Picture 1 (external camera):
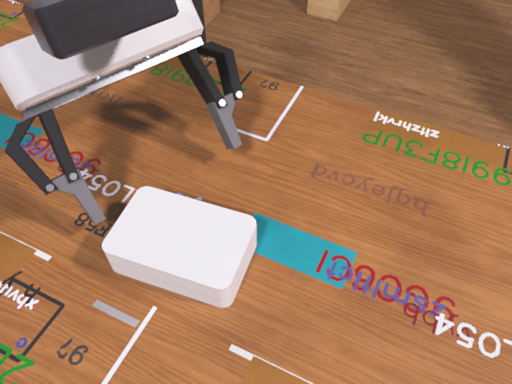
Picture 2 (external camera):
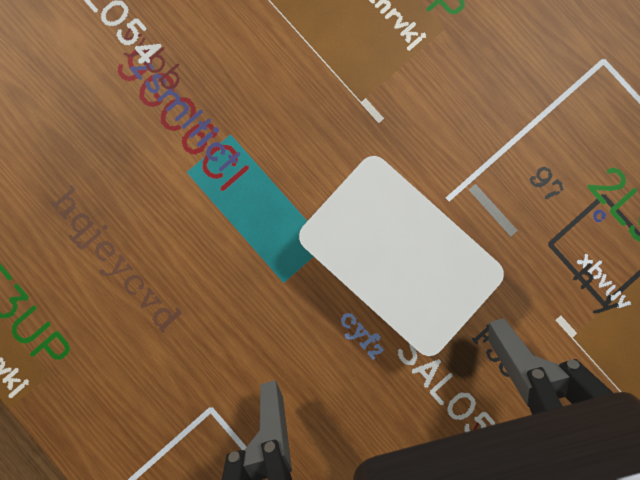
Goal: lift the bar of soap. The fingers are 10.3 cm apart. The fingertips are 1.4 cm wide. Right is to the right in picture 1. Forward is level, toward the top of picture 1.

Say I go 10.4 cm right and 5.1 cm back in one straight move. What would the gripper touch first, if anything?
The bar of soap
